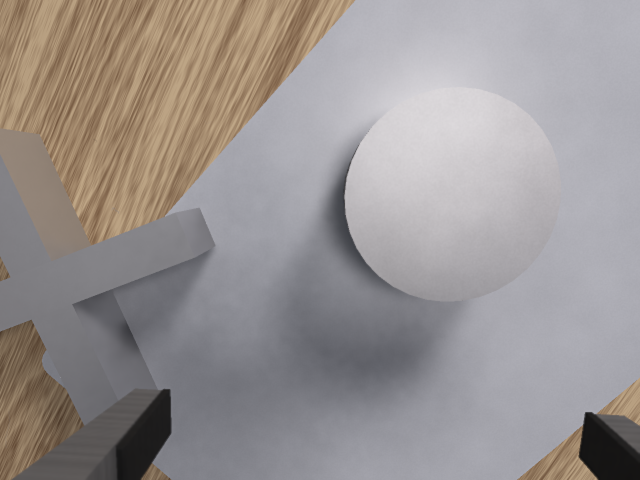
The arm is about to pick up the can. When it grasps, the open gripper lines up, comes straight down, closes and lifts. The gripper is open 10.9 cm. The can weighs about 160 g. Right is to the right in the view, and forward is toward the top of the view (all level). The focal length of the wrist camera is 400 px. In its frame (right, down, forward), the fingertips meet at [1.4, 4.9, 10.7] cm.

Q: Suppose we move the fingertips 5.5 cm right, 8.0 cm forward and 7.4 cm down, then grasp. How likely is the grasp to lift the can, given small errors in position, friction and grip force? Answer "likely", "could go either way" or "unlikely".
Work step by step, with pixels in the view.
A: Open fingertips: [362, 137] and [629, 145]
Their height above the table: 2.4 cm
Way in: a finger hits the can at [363, 138].
Answer: unlikely

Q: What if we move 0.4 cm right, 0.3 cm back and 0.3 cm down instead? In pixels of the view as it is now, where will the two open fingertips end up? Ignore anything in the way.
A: [190, 415] and [587, 437]

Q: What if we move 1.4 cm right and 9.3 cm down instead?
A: [274, 305] and [495, 315]

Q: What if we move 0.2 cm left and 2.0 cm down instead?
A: [190, 374] and [534, 393]

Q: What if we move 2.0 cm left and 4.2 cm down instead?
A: [165, 345] and [456, 360]

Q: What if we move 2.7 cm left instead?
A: [74, 408] and [475, 431]

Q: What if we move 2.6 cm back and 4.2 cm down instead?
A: [219, 410] and [506, 427]
